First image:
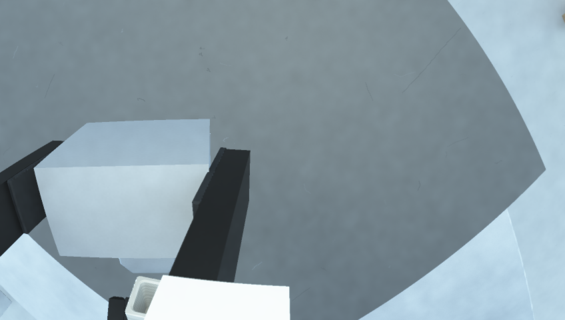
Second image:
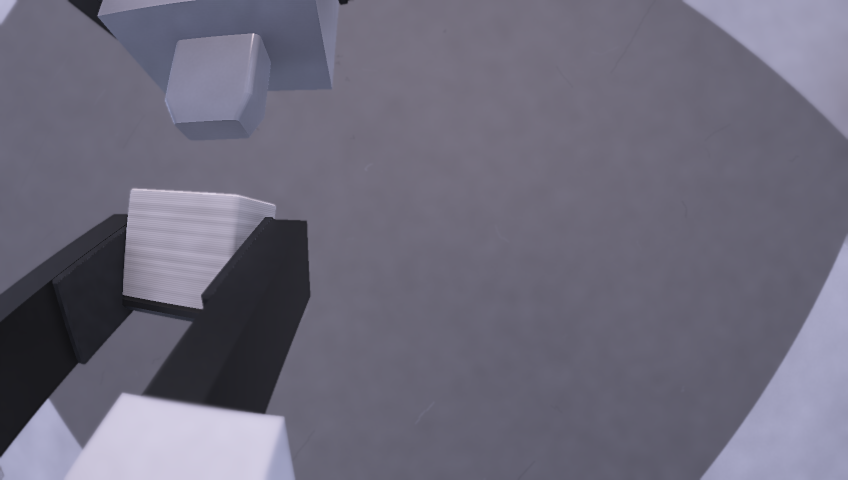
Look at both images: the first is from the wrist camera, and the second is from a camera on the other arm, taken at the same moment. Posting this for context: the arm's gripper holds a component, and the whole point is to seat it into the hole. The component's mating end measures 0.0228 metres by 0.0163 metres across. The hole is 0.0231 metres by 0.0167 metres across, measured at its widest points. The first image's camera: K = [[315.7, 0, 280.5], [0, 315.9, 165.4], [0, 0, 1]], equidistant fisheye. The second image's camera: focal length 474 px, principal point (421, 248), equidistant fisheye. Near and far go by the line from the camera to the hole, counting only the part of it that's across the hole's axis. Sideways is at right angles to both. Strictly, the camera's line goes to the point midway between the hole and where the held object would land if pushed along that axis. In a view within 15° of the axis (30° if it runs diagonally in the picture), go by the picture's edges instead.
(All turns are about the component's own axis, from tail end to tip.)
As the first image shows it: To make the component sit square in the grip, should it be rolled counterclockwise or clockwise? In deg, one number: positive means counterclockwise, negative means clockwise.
-12

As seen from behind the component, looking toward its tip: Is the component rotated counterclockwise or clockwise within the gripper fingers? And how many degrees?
Counterclockwise, 12°

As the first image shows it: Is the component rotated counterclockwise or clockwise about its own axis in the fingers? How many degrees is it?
Counterclockwise, 12°

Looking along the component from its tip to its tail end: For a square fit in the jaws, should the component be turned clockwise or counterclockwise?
Counterclockwise
